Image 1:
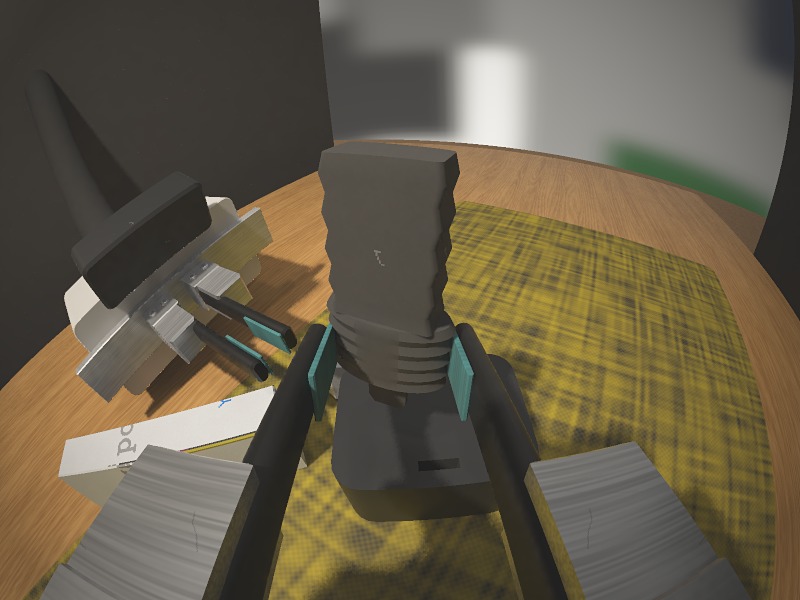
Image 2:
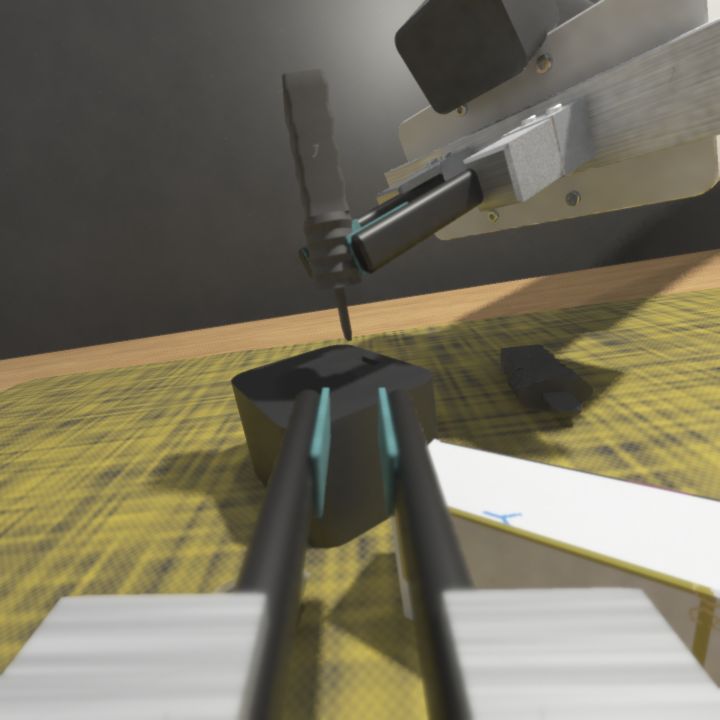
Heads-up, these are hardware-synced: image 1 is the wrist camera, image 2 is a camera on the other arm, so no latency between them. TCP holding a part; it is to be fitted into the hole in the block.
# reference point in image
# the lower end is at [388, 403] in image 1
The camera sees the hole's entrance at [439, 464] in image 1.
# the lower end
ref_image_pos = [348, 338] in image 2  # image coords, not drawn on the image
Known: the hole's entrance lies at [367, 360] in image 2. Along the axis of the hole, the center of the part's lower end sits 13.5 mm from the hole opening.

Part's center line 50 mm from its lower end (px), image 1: [388, 233]
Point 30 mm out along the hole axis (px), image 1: [445, 406]
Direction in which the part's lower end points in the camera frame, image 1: [-0.02, 0.79, 0.61]
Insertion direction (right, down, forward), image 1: [0.06, 0.80, 0.60]
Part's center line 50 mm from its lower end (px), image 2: [314, 153]
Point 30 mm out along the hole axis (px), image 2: [355, 273]
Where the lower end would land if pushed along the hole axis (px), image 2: [354, 381]
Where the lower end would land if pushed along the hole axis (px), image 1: [391, 427]
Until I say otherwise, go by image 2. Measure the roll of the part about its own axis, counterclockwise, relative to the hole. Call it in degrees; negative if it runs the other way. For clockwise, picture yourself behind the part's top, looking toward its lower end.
-22.7
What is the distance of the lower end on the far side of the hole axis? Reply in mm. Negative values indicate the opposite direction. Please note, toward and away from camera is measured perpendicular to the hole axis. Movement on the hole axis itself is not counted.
-18
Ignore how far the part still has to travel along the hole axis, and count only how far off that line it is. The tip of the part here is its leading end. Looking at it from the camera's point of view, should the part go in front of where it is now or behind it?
behind
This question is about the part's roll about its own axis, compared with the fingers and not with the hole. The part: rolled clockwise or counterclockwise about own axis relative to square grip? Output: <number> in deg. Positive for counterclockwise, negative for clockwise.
-22.4
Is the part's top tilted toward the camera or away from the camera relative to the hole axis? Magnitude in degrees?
Away, 4.2°
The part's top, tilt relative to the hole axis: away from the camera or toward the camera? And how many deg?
Away, 4.2°
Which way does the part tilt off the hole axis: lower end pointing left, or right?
Right
